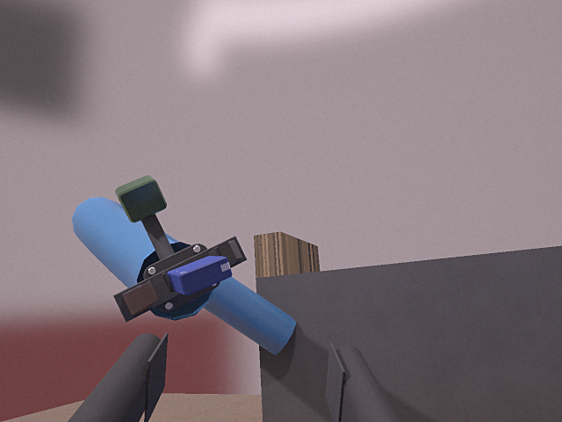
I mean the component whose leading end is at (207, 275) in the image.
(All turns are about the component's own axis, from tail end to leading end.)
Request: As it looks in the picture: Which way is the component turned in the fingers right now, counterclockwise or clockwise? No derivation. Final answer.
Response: Clockwise
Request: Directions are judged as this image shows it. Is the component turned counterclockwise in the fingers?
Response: No
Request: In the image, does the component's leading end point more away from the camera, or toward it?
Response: Toward
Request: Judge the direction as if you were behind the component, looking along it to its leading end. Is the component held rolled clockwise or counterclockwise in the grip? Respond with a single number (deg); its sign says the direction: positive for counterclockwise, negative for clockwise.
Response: 7
